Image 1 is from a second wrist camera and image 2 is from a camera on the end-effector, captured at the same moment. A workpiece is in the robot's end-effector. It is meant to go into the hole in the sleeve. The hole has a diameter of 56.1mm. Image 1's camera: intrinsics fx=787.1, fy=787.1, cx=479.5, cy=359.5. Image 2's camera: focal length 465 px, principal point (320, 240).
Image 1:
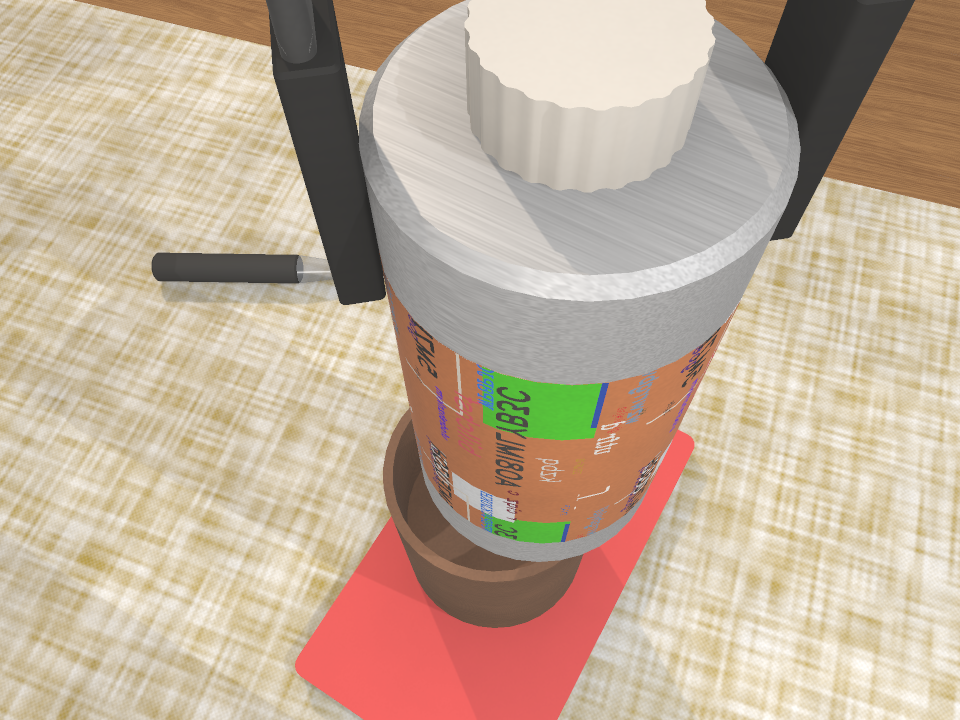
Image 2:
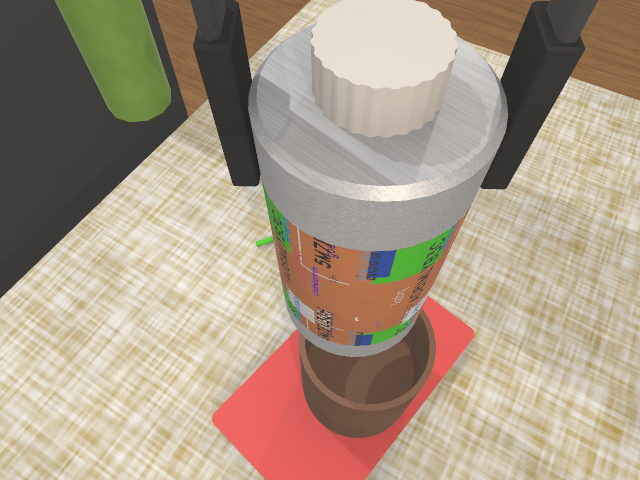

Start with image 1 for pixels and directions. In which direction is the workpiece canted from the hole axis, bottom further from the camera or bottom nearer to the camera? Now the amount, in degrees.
2 deg nearer
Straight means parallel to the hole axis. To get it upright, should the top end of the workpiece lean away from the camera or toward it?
toward
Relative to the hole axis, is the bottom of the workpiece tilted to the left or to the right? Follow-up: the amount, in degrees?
1 deg left
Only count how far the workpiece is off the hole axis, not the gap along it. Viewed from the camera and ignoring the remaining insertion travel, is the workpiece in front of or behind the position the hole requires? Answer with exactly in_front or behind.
in_front
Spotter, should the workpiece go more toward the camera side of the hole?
No
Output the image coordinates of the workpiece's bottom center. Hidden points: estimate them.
(535, 450)
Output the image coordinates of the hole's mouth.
(493, 469)
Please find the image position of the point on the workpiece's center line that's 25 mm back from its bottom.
(541, 402)
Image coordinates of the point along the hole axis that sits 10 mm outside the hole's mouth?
(493, 455)
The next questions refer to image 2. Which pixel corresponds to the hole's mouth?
(367, 339)
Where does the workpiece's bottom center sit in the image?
(352, 291)
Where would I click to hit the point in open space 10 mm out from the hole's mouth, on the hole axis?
(369, 331)
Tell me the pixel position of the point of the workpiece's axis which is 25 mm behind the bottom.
(355, 263)
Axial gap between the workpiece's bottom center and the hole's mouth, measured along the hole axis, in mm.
32 mm
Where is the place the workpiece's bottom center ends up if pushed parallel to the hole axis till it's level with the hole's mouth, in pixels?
(347, 321)
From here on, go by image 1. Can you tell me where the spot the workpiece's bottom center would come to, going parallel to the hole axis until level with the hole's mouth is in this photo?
(530, 493)
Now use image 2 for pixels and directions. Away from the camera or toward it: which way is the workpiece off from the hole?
away
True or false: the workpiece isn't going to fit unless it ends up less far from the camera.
True
